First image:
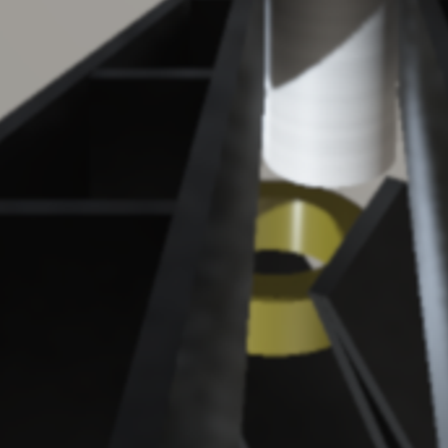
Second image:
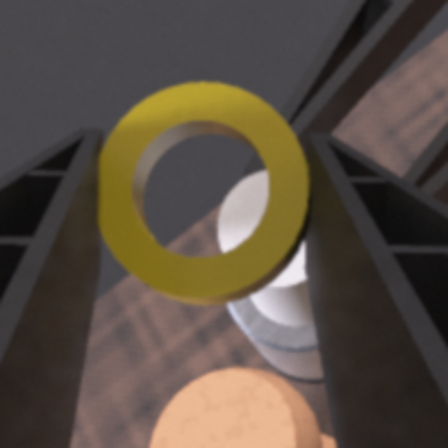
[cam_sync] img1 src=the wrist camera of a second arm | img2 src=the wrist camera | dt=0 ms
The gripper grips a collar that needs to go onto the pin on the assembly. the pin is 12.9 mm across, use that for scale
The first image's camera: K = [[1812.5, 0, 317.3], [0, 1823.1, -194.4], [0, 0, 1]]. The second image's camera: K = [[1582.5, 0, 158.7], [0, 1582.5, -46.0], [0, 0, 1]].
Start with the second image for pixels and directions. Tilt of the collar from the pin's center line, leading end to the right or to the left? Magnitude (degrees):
2 degrees right
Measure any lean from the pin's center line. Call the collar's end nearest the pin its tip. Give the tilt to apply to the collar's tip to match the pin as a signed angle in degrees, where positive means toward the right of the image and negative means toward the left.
-2°
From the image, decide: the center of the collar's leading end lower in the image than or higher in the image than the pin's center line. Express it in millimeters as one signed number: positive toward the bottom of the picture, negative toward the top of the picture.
-1.2
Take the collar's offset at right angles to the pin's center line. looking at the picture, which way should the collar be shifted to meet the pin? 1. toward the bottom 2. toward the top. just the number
1
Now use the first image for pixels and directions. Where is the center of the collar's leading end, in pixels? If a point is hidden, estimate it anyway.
[274, 235]
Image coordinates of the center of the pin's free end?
[330, 153]
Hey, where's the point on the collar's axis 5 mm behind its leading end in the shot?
[272, 277]
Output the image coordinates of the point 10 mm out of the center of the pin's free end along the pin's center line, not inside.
[329, 243]
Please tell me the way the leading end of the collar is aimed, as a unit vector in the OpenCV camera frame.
[0.04, -0.94, -0.34]
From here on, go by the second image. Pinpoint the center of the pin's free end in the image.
[276, 227]
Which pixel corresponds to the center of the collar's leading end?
[208, 199]
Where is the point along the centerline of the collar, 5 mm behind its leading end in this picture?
[201, 189]
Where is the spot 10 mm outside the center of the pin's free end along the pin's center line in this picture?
[269, 211]
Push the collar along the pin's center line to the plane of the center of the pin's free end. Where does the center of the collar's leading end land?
[219, 217]
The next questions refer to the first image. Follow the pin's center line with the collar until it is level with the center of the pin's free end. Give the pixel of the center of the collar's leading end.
[273, 137]
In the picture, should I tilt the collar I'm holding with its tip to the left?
Yes
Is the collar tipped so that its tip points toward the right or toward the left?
Its tip points toward the right.
